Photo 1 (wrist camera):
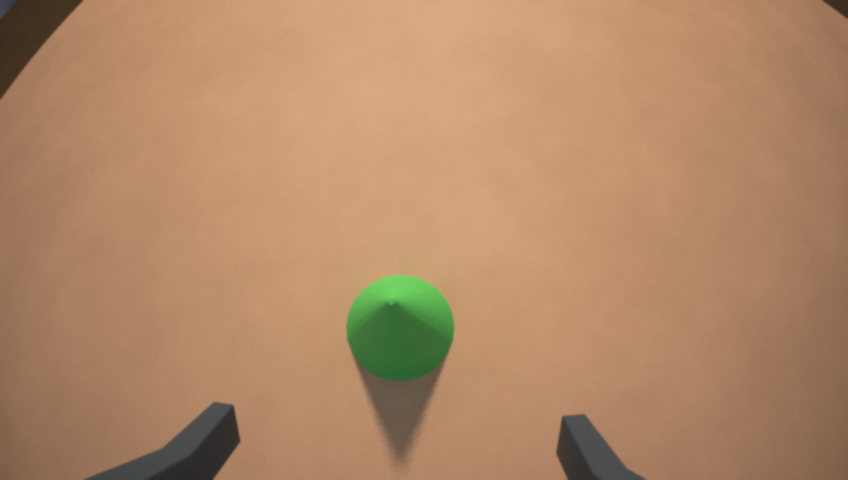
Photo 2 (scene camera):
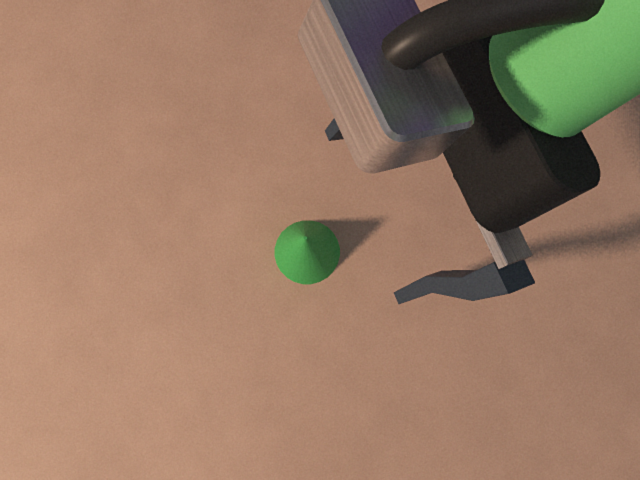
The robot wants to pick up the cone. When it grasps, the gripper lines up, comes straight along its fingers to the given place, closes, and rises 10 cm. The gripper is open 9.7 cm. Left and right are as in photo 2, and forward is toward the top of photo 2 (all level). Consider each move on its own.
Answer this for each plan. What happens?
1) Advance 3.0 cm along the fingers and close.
The fingers miss it, and close on air.
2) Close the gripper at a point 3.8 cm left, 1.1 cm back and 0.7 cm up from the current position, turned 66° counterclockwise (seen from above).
The fingers miss it, and close on air.
